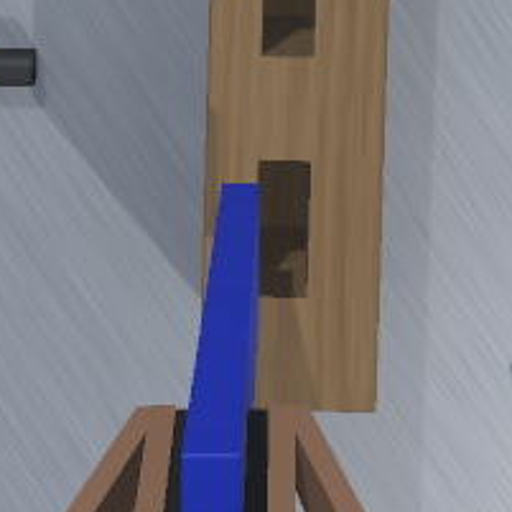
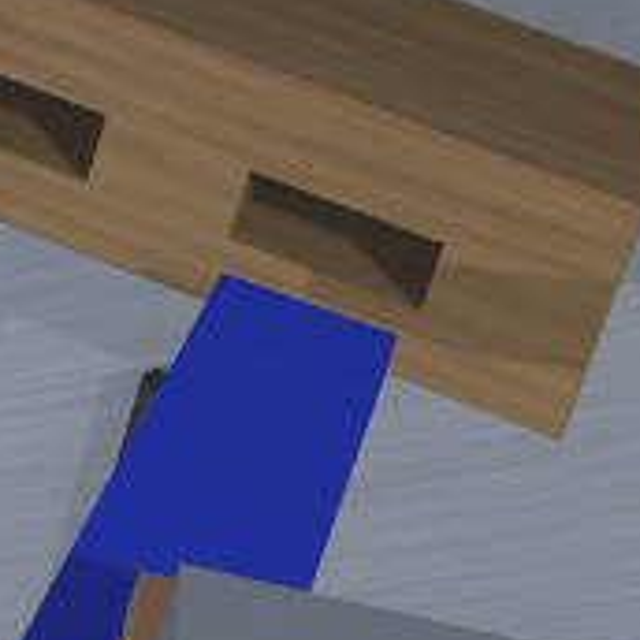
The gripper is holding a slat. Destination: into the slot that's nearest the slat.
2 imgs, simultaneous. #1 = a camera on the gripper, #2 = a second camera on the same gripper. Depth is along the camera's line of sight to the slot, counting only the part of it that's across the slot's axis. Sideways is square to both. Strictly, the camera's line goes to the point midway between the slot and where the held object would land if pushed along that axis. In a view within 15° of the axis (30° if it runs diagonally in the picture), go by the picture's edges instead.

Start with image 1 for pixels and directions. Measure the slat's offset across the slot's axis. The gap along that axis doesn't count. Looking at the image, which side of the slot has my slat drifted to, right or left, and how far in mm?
Left, 5.1 mm

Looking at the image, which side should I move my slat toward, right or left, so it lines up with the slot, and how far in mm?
Right, 5.1 mm

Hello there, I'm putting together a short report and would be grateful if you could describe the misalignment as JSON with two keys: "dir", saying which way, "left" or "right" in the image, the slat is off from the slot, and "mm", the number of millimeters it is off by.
{"dir": "left", "mm": 5.1}
